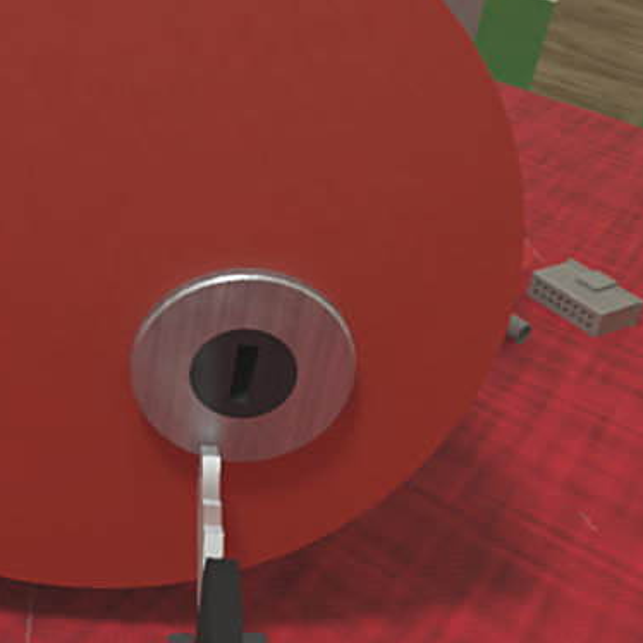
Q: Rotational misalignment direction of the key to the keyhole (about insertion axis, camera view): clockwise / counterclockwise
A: counterclockwise
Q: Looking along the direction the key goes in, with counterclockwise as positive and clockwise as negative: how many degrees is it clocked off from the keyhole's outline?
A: 3°
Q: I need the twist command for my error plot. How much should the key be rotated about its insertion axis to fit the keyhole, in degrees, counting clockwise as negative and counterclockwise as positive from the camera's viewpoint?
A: -3°
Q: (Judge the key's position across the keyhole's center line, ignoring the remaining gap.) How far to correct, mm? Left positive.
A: -6 mm
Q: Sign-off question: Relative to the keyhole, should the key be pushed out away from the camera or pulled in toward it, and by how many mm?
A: In toward the camera, 13 mm
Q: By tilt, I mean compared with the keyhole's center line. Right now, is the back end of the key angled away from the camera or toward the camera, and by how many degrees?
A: Toward the camera, 2 degrees
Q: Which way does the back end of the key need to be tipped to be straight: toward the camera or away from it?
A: The back end needs to be tipped away from the camera.
